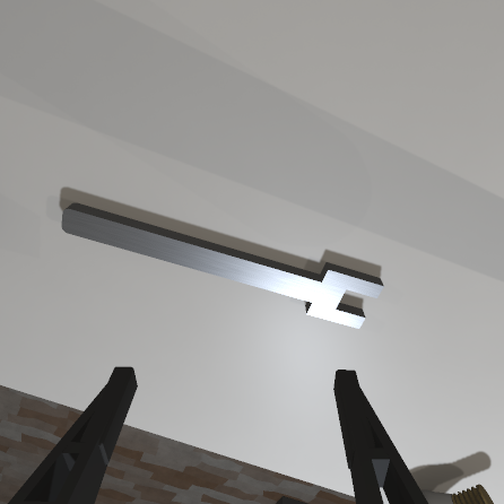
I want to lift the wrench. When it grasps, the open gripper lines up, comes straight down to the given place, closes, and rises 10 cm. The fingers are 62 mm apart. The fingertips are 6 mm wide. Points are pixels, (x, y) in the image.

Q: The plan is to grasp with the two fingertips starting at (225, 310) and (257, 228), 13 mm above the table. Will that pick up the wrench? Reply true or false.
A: false
